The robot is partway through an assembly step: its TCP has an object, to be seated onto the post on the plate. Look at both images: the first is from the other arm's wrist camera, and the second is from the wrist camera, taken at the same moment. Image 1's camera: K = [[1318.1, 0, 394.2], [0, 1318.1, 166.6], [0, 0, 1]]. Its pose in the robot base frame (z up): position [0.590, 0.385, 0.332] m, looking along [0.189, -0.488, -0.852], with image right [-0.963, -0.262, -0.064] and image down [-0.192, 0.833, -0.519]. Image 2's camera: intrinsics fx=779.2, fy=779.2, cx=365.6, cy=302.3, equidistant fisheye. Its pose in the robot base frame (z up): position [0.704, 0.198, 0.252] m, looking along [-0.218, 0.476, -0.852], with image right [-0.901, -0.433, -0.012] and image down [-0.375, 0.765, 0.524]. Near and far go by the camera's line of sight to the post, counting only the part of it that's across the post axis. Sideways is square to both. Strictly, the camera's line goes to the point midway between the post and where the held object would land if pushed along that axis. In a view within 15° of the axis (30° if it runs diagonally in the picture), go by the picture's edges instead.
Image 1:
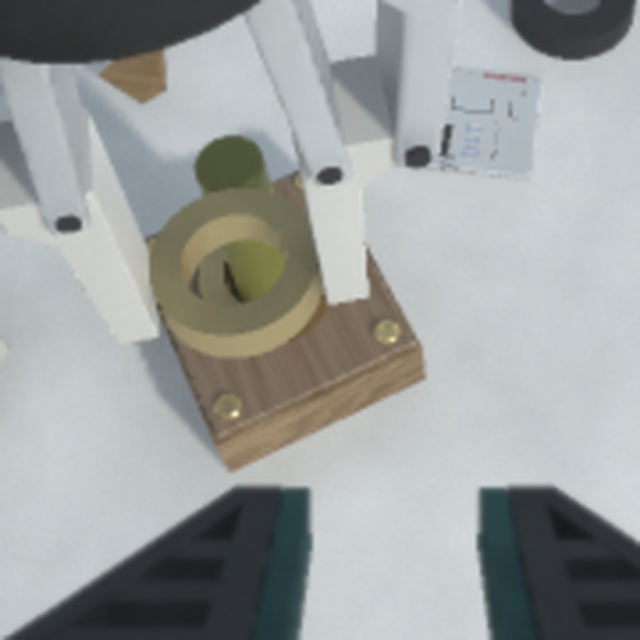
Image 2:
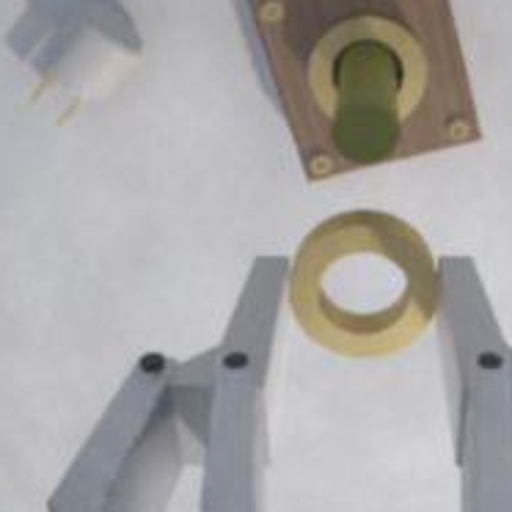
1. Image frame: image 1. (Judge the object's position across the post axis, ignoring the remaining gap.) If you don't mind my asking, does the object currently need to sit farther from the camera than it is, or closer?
farther

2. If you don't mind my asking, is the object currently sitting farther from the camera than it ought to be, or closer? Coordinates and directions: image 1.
closer
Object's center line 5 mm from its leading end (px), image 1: [237, 271]
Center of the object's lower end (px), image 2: [363, 275]
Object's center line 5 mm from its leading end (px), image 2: [363, 284]
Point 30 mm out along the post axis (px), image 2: [363, 186]
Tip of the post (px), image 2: [365, 134]
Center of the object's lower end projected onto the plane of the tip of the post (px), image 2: [364, 264]
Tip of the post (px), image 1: [228, 162]

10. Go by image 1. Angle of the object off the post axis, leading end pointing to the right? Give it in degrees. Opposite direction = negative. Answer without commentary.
-1
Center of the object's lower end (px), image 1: [241, 283]
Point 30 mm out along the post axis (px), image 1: [203, 84]
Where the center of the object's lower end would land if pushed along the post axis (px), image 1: [245, 295]

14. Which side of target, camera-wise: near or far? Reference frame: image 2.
Far.
